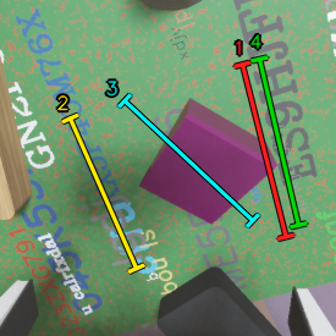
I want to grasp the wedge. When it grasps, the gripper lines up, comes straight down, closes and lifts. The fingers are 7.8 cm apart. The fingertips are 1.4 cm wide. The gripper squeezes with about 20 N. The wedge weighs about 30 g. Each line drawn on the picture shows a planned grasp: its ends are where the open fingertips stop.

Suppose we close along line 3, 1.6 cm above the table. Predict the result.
It's held firmly, and lifts cleanly.
